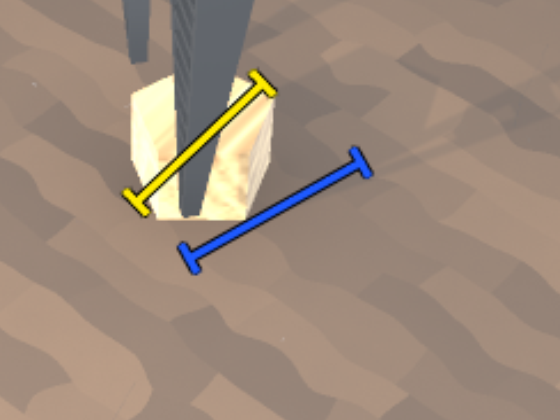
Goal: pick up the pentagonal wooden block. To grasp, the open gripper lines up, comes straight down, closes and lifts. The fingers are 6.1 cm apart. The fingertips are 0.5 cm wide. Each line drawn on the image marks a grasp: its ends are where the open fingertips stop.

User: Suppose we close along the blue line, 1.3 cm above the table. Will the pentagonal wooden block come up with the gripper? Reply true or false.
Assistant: false
